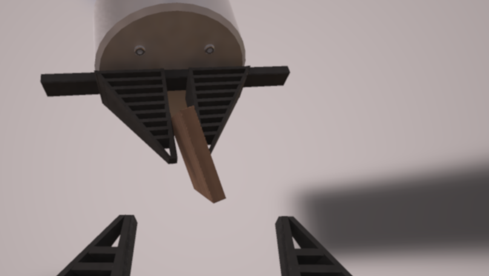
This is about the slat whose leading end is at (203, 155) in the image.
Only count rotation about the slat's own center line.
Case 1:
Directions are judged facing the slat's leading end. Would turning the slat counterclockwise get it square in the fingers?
no
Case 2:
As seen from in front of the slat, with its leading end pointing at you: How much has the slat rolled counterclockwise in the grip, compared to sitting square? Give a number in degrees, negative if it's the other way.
15
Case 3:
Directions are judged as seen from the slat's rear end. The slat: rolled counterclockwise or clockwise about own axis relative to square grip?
clockwise
